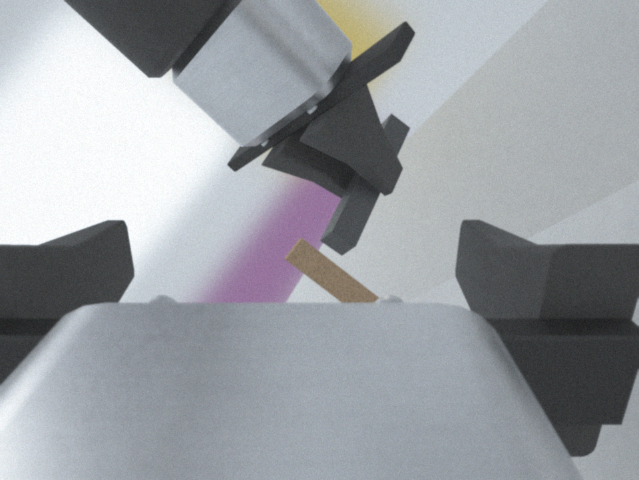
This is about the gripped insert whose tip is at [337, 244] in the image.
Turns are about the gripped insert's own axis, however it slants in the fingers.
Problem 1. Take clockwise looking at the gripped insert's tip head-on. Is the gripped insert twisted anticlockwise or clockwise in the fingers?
anticlockwise

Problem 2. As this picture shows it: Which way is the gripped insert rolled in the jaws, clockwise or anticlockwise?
anticlockwise

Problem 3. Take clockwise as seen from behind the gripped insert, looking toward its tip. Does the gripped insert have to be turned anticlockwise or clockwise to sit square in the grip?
anticlockwise

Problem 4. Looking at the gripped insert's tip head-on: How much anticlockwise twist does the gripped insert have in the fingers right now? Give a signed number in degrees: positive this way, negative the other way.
13
